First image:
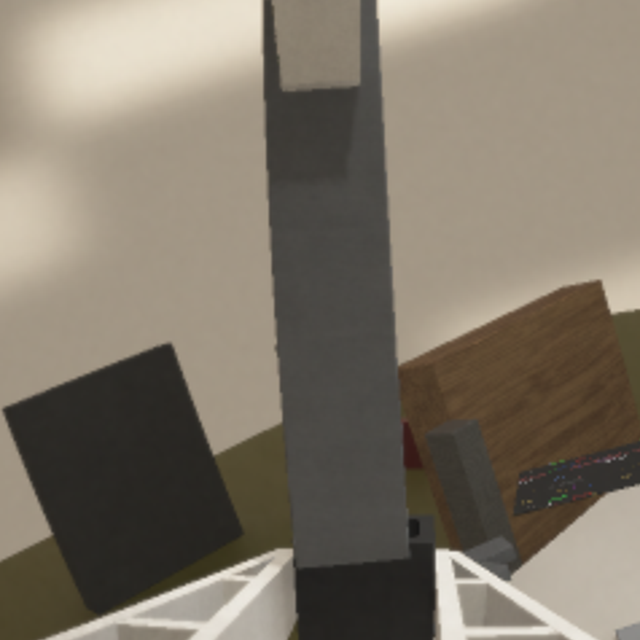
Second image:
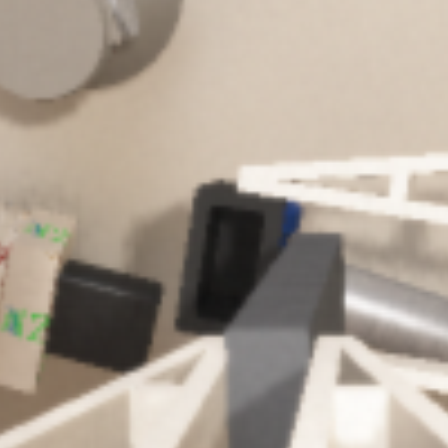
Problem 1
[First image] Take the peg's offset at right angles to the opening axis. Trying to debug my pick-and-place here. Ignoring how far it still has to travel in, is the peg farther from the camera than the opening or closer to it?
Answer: Closer

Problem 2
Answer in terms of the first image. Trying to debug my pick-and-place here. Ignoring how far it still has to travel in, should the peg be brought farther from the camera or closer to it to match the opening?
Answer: Farther

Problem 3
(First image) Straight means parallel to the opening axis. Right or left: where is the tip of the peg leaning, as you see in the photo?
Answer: right

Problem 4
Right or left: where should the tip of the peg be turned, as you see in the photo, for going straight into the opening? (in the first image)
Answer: left

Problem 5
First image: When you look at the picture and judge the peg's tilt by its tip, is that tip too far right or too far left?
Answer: The tip is too far right.

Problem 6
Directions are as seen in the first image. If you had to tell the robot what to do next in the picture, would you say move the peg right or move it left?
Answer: I'd say move it right.

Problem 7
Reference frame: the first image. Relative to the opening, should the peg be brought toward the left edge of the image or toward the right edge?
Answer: It should be brought toward the right edge.

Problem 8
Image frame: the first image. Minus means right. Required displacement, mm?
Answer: -2.8 mm

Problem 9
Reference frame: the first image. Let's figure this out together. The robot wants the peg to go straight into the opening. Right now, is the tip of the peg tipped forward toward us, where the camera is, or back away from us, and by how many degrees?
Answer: Forward toward us, 4 degrees.

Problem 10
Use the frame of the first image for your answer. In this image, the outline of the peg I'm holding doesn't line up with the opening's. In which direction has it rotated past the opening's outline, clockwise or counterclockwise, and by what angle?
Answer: Counterclockwise, 9°.

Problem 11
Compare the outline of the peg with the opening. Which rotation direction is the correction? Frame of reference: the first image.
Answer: Clockwise

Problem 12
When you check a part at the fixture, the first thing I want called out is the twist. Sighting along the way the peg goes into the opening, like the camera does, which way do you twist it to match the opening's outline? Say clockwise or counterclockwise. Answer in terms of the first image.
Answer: clockwise
